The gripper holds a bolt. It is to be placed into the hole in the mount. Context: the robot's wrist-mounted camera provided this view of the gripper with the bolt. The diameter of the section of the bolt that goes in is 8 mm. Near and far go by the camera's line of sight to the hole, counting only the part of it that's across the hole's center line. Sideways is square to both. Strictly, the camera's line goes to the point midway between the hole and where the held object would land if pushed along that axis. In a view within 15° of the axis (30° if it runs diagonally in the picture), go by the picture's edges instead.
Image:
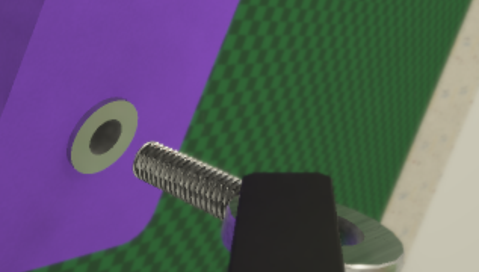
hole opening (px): [105, 137]
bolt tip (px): [146, 159]
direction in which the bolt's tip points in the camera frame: [-0.81, -0.17, 0.56]
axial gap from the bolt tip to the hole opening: 1.2 cm
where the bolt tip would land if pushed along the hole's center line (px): [107, 129]

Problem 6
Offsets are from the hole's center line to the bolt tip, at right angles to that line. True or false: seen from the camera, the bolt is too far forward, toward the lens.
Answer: True

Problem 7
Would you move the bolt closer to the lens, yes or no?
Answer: No

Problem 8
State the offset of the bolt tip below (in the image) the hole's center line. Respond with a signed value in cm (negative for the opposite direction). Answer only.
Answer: -0.1

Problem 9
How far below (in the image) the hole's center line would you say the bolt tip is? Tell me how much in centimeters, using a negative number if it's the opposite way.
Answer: -0.1
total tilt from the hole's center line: 11°
